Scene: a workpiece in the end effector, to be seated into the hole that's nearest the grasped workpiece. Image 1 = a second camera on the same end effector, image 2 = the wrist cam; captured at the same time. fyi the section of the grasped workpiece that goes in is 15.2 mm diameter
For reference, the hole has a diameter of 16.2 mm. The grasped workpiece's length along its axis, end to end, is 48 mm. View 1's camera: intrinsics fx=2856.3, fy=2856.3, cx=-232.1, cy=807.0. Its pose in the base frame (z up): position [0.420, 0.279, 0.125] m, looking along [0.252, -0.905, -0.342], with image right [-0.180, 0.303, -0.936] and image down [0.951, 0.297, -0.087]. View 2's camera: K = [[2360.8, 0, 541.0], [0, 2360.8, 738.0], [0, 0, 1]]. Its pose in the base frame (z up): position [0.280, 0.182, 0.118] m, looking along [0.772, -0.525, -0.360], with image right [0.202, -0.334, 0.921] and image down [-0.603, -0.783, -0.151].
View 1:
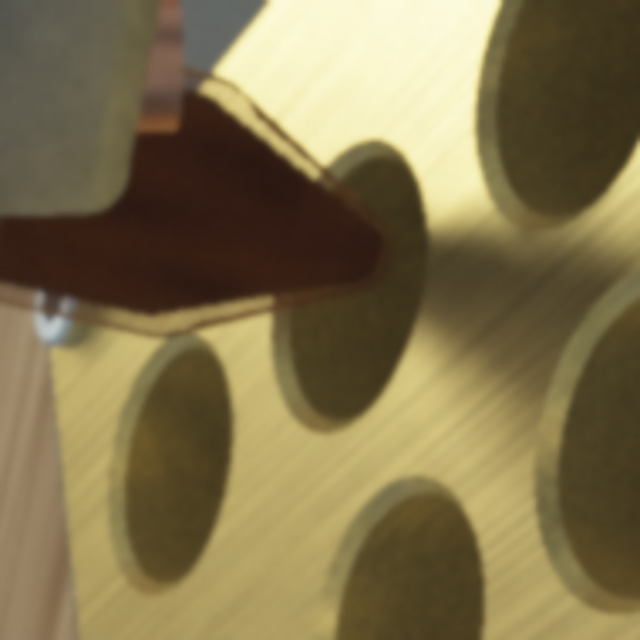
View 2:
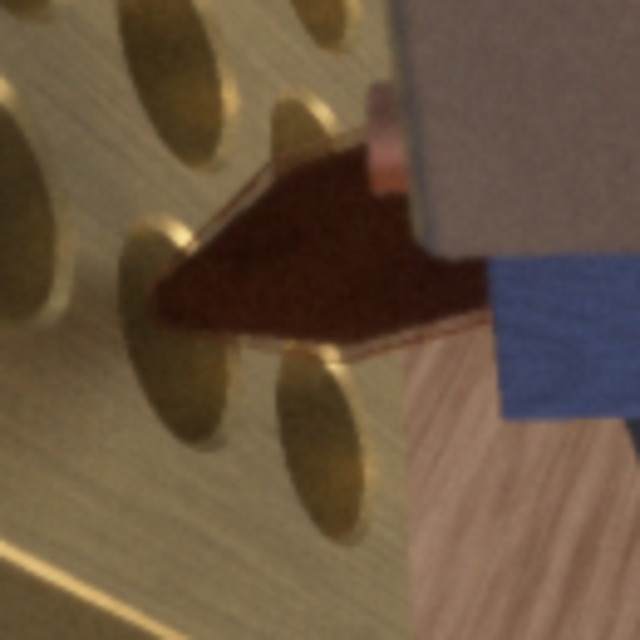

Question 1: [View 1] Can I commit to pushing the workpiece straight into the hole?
No. Tilt the workpiece's back end 3° down in the image and 4° away from the camera, pivoting on its leading end. Move the workpiece 2.1 mm down in the image and 3.4 mm away from the camera. Then slide it straight in.

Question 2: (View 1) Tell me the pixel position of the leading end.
(376, 256)

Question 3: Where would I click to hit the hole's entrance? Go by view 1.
(345, 287)

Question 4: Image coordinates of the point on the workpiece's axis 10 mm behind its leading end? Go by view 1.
(236, 221)

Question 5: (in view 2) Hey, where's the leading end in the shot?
(158, 307)

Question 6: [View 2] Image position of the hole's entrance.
(183, 333)

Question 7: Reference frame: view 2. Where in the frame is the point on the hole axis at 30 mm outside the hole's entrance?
(557, 241)

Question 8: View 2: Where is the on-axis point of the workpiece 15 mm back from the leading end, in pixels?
(332, 253)

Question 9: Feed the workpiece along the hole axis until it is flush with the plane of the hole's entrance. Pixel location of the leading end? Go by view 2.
(154, 308)

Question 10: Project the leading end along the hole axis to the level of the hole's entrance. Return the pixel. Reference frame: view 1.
(381, 257)

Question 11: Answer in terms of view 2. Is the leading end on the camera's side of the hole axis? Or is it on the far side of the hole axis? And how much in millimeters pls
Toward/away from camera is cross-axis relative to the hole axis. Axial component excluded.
3.3 mm to the camera's side
